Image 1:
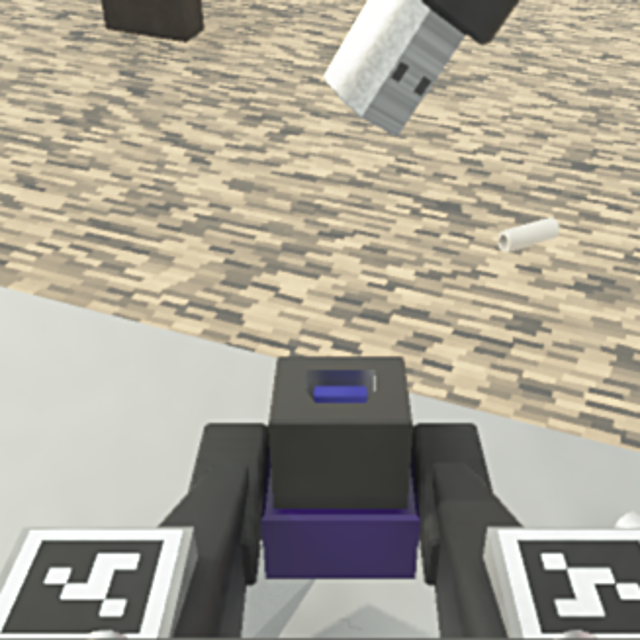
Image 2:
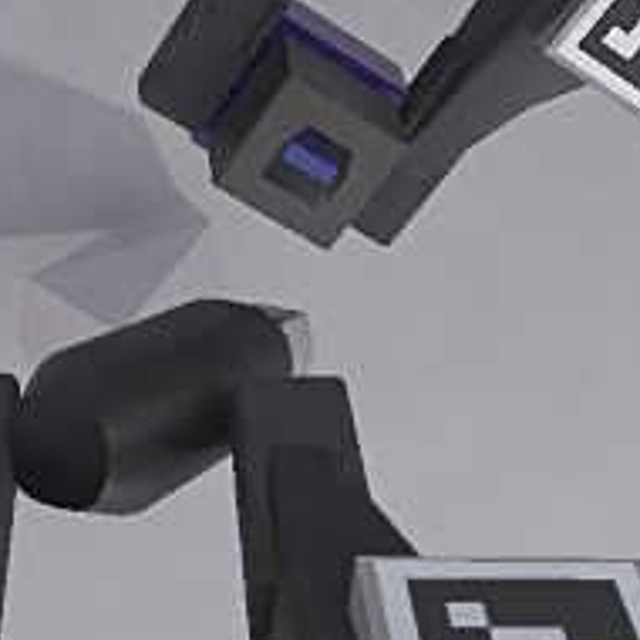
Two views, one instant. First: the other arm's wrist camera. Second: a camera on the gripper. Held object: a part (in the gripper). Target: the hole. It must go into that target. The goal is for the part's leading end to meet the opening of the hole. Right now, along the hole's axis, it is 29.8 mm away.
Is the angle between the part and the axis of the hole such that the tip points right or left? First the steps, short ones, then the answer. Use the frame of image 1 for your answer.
Tip at (363, 110)
10 mm back along its center line: (419, 23)
If it were straight, that would be at (365, 3)
The difference has a component of 55.0 px right
At about 9.92 px/mm, that's 55.0 / 9.92 = 5.5 mm
Its tail end leans asin(5.5 / 10) = 33° that way, so its tip points left
=> Left

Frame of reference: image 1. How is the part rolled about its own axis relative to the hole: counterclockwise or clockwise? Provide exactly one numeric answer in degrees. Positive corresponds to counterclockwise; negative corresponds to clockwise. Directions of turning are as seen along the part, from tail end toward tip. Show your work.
Across its tip, its midline runs from (337, 96) to (388, 124)
Matched to the hole, that would run from (332, 88) to (393, 132)
So it's rolled about 31° counterclockwise
=> 31

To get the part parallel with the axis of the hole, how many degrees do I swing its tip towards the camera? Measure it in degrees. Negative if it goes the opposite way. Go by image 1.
0

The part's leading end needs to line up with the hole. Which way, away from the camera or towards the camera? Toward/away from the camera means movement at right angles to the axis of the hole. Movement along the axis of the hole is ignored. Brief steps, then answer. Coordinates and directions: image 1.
Image 1: tip at (363, 110), hole at (340, 385)
Image 2: tip at (277, 343), hole at (310, 166)
Let g be the gap along the axis, d the offset away from image 1's camera, and s the offset to the right in image 1
s ≈ 2.4 mm
In image 1 it looks 29.4 mm out along the axis: 0.86 g + 0.5 d - 0.01 s = 29.4
In image 2 it looks -7.1 mm across the axis (right is positive): -0.75 d - 0.66 s = -7.1
Solving: g = 29.9 mm, d = 7.4 mm
=> Towards

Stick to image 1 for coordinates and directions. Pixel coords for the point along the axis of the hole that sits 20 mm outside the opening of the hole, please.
(340, 224)

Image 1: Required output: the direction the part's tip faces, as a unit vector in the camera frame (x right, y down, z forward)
[-0.55, 0.67, 0.50]

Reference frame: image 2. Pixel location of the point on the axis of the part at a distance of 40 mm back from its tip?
(73, 444)

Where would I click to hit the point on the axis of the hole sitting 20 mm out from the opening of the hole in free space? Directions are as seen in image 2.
(330, 251)

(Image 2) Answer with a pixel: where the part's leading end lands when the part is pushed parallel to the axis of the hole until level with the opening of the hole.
(256, 206)

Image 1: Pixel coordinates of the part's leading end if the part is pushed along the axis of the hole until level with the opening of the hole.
(359, 356)

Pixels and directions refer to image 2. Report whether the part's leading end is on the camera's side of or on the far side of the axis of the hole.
Far side

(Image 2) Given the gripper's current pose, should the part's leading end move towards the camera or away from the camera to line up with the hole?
Towards
